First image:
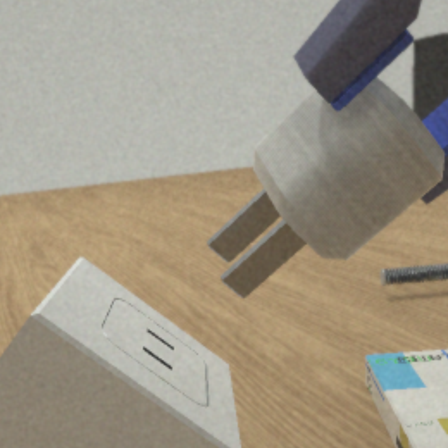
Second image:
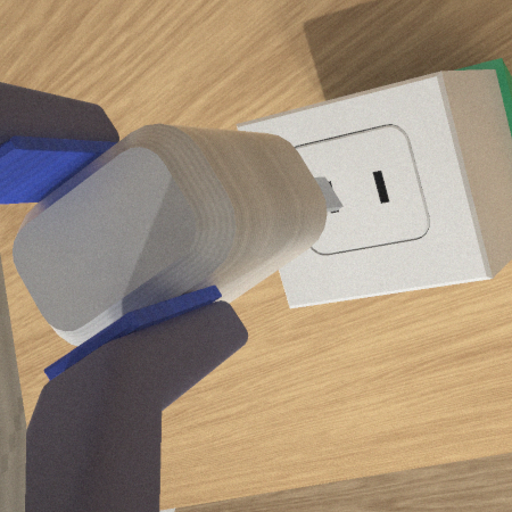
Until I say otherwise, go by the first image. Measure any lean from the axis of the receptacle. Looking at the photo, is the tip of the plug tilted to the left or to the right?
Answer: To the left.
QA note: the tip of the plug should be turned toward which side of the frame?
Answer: Right
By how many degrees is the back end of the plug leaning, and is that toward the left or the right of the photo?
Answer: 9°, toward the right.
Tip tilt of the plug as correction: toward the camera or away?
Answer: As correction, the tip should be tilted 6° toward the camera.
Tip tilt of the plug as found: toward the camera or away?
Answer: As found, the tip is tilted 6° away from the camera.
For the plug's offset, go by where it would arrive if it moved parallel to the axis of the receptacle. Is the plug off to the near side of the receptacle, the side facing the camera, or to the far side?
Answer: near
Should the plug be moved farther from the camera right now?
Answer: Yes
